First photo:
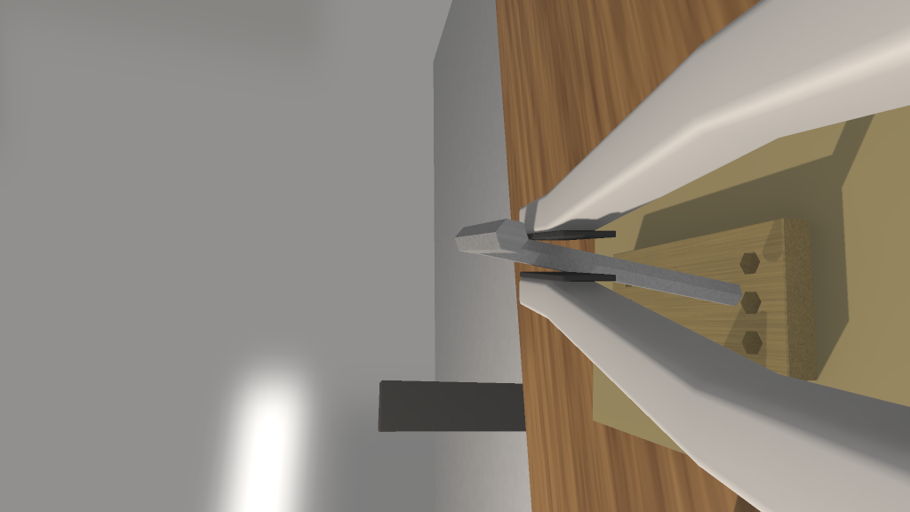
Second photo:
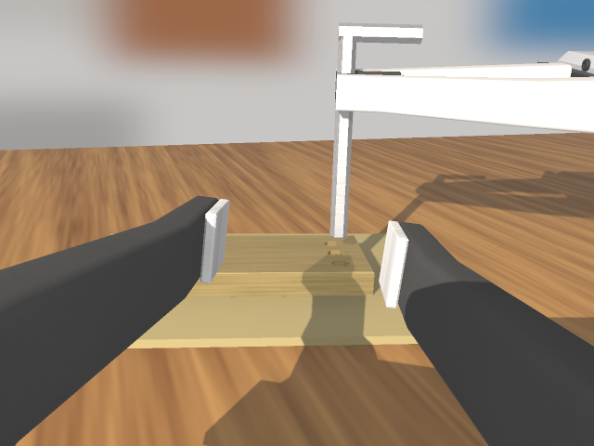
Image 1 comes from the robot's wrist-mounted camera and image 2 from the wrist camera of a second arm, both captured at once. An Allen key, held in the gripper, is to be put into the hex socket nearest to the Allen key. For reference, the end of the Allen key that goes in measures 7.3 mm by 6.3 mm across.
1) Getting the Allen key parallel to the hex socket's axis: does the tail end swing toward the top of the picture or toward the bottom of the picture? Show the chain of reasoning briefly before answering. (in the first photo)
Tip at [734, 295]
50 mm back along its center line: [586, 264]
If it were straight, that would be at [583, 283]
The difference has a component of 19.5 px toward the top of the picture
At about 3.64 px/mm, that's 19.5 / 3.64 = 5.4 mm
Its tail end leans asin(5.4 / 50) = 6° that way, so its tip points toward the bottom of the picture
Answer: down
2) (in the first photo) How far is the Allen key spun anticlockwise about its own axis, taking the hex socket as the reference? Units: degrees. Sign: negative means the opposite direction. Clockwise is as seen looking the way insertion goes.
-7
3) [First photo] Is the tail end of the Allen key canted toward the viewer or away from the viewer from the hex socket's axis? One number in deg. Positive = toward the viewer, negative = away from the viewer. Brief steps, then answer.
If it were straight, the Allen key would be seen about 47° from end-on
It's seen about 47° from end-on
Its tail end leans 47 - 47 = 0°
Answer: 0
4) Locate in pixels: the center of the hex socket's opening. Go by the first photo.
[750, 302]
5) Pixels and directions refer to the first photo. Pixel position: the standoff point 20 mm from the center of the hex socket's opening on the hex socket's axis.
[694, 298]
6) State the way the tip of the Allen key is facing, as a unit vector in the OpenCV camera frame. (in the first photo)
[0.95, 0.19, 0.25]
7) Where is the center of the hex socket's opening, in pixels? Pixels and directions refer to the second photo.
[336, 253]
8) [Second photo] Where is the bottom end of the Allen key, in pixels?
[338, 236]
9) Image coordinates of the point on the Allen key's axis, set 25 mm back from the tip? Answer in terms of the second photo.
[341, 178]
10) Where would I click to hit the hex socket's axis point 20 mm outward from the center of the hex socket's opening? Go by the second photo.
[338, 208]
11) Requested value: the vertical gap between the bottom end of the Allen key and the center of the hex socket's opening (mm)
6.8
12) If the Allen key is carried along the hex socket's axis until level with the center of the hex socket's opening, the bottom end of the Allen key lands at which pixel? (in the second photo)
[337, 251]
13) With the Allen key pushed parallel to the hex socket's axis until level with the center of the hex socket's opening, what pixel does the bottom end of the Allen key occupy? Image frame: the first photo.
[752, 296]
